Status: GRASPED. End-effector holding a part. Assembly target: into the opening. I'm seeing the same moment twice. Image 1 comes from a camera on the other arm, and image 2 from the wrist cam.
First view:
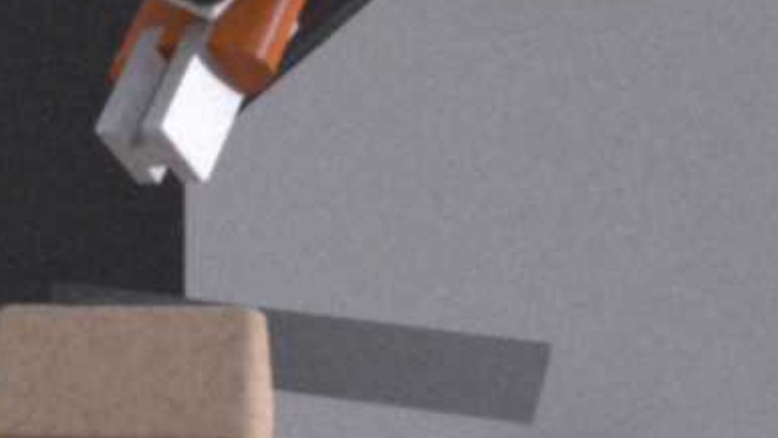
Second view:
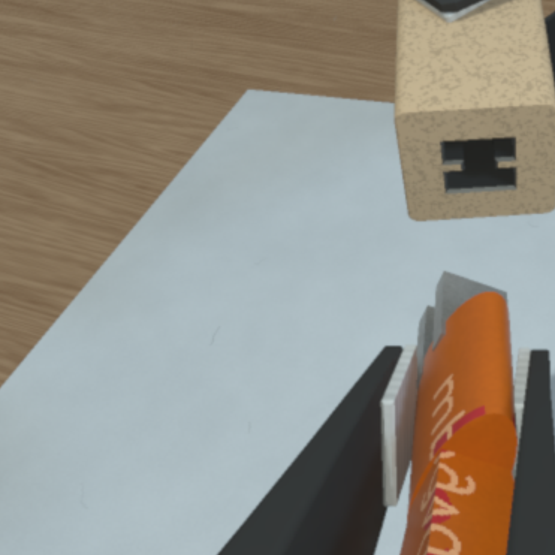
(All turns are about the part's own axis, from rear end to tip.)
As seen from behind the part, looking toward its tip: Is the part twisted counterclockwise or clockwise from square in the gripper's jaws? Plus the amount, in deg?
24° clockwise

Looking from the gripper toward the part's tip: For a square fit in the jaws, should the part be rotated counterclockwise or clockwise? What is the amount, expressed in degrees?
24° counterclockwise
